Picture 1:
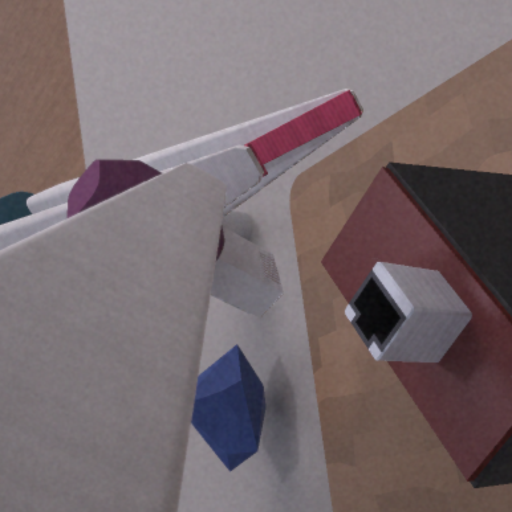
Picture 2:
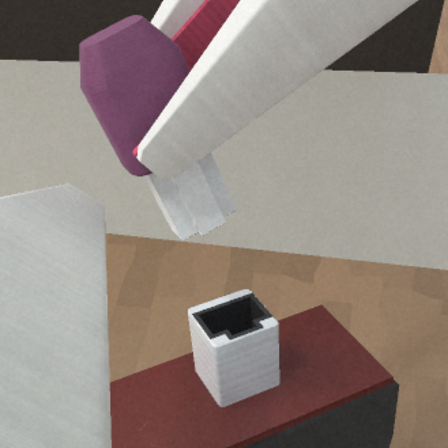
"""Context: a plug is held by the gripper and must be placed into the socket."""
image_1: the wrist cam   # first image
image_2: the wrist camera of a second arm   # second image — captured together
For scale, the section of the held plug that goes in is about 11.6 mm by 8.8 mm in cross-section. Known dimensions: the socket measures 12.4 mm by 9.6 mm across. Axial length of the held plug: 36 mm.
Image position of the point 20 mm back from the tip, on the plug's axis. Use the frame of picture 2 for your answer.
(156, 124)

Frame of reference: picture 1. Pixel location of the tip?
(267, 285)

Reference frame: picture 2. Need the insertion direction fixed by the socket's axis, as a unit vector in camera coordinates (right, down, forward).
[0.05, 0.77, 0.64]

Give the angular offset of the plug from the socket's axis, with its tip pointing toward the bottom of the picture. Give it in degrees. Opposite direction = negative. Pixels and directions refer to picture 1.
19

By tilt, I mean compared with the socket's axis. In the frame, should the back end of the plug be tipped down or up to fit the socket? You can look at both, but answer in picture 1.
down

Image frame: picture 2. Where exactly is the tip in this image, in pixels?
(204, 220)

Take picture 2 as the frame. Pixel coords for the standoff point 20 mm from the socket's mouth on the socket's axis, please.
(225, 235)

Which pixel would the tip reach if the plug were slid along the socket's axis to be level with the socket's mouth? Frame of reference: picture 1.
(367, 297)

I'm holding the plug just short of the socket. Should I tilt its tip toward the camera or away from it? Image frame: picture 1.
Away from the camera.

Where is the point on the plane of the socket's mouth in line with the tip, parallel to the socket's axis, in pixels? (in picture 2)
(214, 321)

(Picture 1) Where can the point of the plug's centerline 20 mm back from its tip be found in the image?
(173, 236)

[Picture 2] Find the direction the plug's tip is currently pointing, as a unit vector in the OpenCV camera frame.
[0.37, 0.75, 0.55]

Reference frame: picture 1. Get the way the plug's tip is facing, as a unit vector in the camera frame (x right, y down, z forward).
[0.65, 0.45, 0.61]

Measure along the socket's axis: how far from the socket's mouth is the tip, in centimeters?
2.46 cm

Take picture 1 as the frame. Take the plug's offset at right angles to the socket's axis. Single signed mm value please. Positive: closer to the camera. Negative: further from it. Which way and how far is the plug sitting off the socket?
-3.3

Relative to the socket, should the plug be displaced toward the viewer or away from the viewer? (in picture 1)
Toward the viewer

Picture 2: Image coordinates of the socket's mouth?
(232, 315)

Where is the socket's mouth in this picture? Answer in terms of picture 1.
(376, 310)

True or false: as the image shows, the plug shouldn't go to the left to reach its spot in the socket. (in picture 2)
True

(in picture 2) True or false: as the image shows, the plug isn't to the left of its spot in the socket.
False
